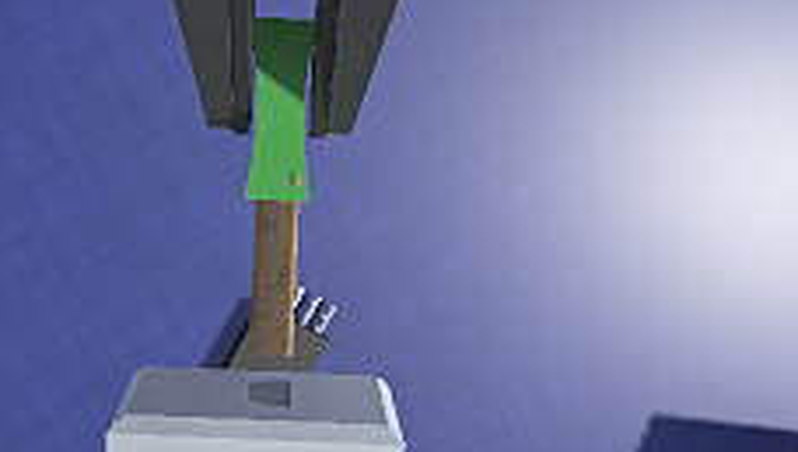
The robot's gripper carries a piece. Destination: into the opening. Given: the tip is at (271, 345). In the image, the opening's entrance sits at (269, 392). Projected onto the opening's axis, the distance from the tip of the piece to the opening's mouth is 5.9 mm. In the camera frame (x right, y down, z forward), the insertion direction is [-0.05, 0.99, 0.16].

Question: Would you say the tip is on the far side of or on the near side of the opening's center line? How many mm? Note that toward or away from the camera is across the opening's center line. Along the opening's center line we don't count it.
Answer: near side, 0.1 mm
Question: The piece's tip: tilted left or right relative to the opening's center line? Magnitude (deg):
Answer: 0°
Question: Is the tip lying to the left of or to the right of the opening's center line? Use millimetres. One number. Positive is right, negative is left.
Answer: 0.0
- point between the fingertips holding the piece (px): (281, 101)
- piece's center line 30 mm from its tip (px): (281, 98)
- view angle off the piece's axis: 77°
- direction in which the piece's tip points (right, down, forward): [-0.05, 0.99, 0.16]
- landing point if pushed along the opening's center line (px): (269, 392)
